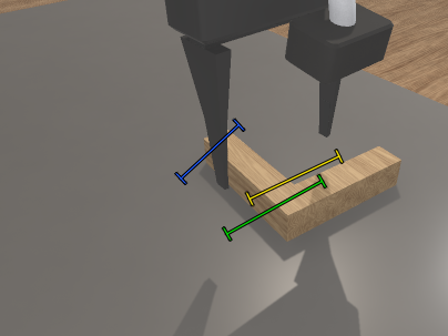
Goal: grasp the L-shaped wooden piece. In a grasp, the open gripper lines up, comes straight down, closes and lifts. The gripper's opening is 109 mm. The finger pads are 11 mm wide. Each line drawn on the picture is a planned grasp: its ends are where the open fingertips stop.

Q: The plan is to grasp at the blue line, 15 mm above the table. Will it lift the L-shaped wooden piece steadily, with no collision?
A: No.
